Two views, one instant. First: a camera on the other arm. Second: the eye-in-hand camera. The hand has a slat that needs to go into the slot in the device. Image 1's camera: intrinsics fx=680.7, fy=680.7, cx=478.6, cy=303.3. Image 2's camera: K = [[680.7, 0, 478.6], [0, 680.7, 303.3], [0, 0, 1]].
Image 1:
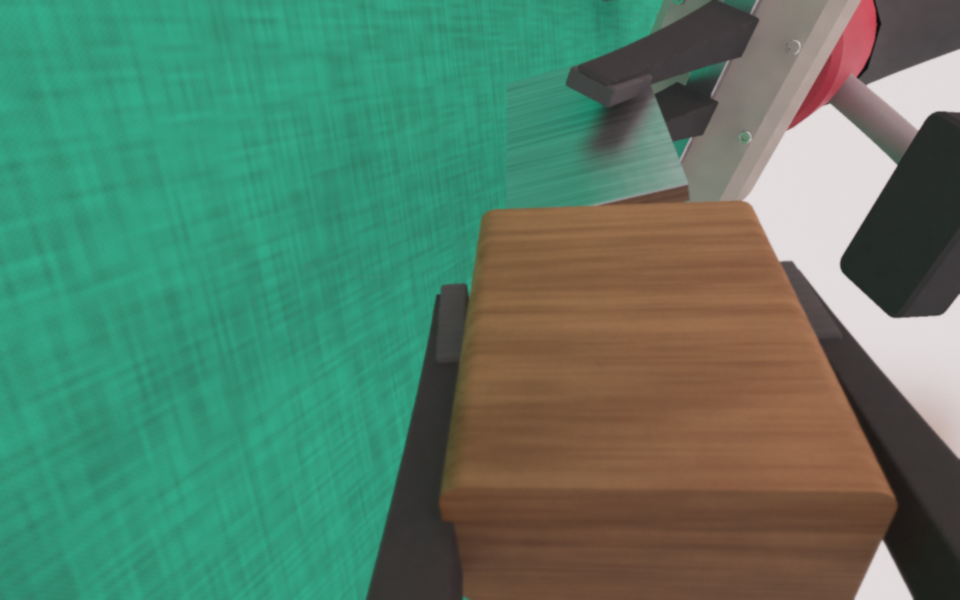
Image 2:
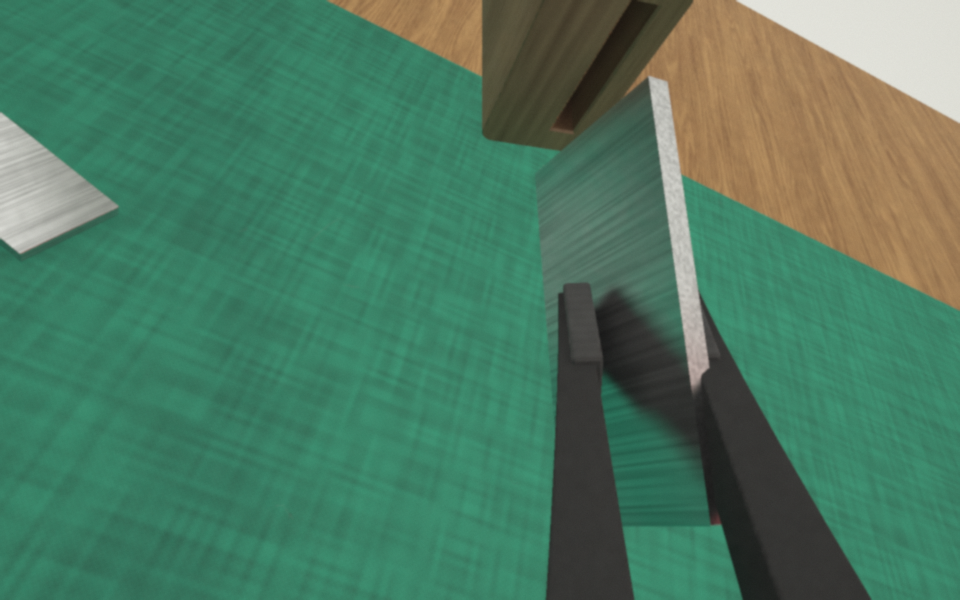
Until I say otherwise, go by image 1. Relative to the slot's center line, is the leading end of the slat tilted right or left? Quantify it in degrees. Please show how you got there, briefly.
Leading end at (596, 213)
50 mm back along its center line: (579, 114)
If it were straight, that would be at (586, 124)
The difference has a component of 5.4 px left
At about 3.63 px/mm, that's 5.4 / 3.63 = 1.5 mm
Its rear end leans asin(1.5 / 50) = 2° that way, so its leading end points right
=> 2° right

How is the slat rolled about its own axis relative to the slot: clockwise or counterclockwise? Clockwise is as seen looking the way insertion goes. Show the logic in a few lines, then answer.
Across its leading end, its midline runs from (508, 233) to (689, 192)
Matched to the slot, that would run from (505, 218) to (689, 208)
So it's rolled about 12° clockwise
=> Clockwise

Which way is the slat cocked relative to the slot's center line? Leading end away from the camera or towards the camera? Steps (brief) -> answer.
Leading end at (596, 213)
50 mm back along its center line: (579, 114)
If it were straight, that would be at (586, 124)
The difference has a component of 11.2 px towards the camera
At about 3.38 px/mm, that's 11.2 / 3.38 = 3.3 mm
Its rear end leans asin(3.3 / 50) = 4° that way, so its leading end points away from the camera
=> Away

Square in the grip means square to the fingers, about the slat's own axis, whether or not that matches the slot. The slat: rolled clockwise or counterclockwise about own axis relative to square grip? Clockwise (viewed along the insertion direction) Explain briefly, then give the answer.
Across its leading end, its midline runs from (508, 233) to (689, 192)
Square in the fingers, that would run from (508, 192) to (681, 233)
So it's rolled about 31° clockwise
=> Clockwise
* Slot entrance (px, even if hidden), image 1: (620, 239)
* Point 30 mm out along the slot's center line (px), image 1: (609, 174)
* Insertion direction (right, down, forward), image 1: [-0.08, 0.61, -0.79]
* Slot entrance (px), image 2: (598, 76)
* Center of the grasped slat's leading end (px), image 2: (593, 131)
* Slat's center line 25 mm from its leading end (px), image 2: (605, 241)
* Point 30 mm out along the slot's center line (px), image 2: (607, 202)
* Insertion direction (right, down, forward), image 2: [0.00, -0.94, 0.34]
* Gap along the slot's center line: 11.0 mm
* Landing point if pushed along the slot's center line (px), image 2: (590, 88)
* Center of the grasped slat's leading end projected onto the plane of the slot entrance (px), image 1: (599, 239)

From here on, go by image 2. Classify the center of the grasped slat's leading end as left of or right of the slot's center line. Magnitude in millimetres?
1.8 mm left

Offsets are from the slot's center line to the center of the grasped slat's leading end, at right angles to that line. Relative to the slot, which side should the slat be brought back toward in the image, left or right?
Right

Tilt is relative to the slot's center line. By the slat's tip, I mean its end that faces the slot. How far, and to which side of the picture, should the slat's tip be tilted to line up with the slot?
2° to the right

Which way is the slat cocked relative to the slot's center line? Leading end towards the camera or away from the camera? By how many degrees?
4° towards

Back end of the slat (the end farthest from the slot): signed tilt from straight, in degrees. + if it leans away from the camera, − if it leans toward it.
4°
